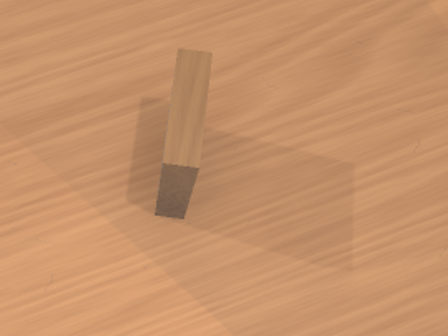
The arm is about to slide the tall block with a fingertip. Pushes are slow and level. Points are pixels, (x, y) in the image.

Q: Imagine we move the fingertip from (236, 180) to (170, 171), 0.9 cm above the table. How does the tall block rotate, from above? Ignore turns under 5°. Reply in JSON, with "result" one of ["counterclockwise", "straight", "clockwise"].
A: {"result": "clockwise"}
